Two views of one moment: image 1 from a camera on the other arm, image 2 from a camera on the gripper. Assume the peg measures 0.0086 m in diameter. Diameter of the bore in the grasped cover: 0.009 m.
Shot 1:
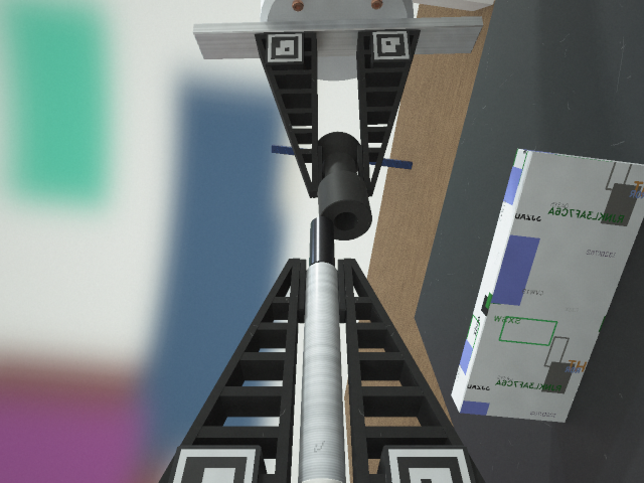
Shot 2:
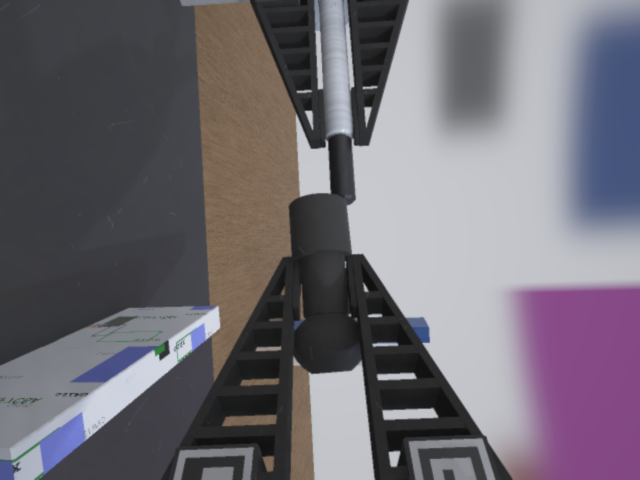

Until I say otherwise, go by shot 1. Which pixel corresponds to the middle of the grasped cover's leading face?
x=345, y=221
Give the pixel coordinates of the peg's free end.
x=322, y=223
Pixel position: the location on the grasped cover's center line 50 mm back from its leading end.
x=336, y=152
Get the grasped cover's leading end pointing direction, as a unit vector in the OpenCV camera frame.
[0.04, 0.68, -0.74]
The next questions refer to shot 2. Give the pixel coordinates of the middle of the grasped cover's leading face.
x=317, y=205
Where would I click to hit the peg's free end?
x=343, y=202
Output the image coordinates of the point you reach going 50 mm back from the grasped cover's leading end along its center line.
x=330, y=358
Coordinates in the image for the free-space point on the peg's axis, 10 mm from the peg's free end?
x=345, y=230
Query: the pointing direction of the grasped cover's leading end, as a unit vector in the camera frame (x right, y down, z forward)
[-0.08, -0.95, 0.32]
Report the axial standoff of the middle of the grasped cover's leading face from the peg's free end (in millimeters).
0.7 mm
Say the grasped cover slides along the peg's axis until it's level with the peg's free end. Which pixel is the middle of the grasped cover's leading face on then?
x=317, y=203
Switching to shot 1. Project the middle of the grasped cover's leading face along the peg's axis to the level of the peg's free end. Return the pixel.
x=345, y=222
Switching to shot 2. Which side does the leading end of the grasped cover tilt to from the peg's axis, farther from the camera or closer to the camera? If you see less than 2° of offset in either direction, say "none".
none
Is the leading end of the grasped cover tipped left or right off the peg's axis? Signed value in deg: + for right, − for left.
-2
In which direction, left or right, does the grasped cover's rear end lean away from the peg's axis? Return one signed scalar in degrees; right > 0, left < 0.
+2
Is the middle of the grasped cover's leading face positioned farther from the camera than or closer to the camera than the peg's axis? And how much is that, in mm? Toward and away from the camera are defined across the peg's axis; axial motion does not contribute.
Closer, 0.6 mm
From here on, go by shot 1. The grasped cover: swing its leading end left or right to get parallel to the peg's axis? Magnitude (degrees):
Left, 2°
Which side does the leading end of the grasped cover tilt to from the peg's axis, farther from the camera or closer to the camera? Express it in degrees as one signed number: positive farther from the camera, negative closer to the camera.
+1
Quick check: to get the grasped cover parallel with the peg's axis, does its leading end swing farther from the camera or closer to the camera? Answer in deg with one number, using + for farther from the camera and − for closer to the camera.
-1
